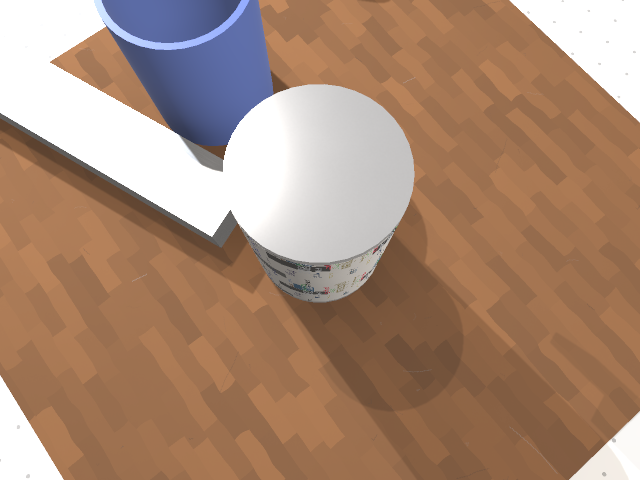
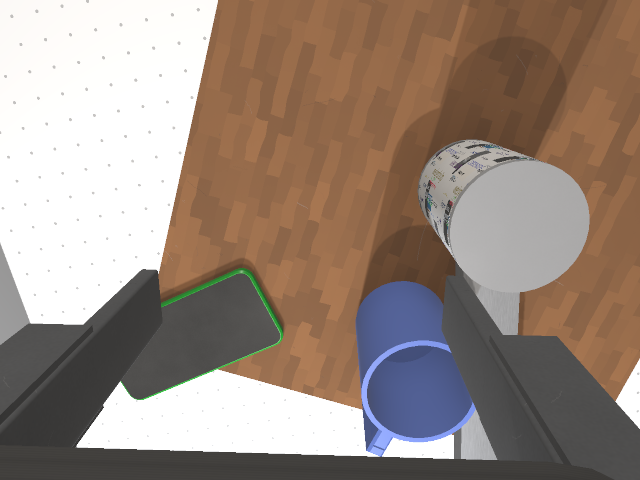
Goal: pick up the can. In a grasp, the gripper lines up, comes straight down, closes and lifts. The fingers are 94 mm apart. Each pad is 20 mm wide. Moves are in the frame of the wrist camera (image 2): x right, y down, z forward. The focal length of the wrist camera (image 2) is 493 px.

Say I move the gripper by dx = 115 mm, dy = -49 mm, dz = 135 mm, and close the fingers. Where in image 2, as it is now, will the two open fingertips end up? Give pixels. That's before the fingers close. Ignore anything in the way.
[420, 191] and [576, 193]

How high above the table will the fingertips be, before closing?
71 mm

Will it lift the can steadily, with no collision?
Yes.

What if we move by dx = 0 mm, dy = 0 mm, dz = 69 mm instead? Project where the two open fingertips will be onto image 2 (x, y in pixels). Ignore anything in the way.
[208, 279] and [406, 284]

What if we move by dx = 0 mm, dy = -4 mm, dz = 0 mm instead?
[161, 283] and [442, 289]

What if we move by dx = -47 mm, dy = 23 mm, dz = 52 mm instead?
[92, 334] and [305, 339]
